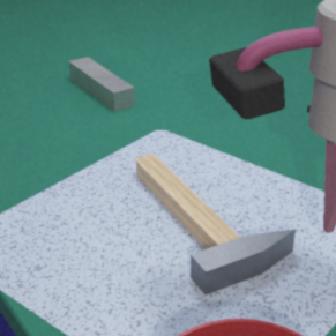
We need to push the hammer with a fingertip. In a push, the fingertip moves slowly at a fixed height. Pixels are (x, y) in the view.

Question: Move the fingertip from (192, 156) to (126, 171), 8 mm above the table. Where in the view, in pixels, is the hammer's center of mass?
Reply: (231, 253)

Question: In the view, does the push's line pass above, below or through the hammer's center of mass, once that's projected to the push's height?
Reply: Above it

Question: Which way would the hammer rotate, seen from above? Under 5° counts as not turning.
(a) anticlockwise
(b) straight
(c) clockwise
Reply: a
